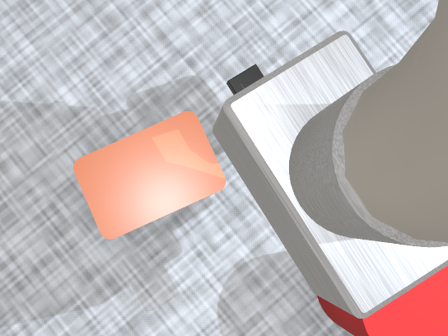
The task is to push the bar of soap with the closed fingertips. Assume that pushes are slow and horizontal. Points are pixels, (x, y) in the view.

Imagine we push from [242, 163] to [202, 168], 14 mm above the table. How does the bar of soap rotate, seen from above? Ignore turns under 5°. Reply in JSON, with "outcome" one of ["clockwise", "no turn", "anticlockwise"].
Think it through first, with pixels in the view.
In the view, it goes mostly left.
The center of mass is at [150, 175].
The push's line passes through the center of mass.
Pushing left, through the center of mass, slides it with almost no turn.
Answer: {"outcome": "no turn"}
